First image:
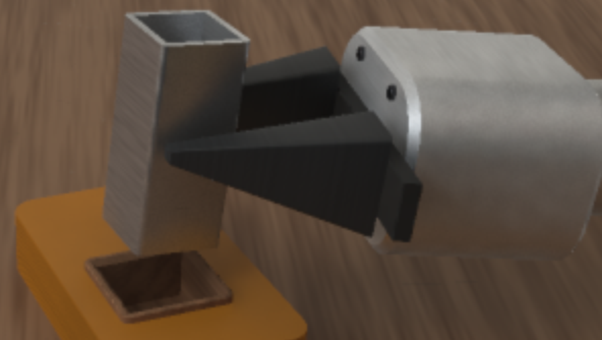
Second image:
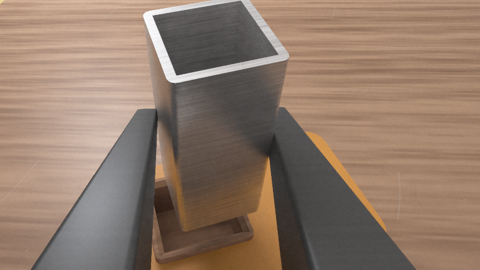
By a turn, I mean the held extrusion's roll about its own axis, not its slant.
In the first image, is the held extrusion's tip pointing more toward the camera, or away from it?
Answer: Away
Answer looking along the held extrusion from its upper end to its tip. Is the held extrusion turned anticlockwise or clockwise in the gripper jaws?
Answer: Anticlockwise
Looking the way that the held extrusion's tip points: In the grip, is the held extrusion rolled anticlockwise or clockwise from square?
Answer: Anticlockwise
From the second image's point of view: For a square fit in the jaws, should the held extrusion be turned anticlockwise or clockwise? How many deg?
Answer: 16° clockwise
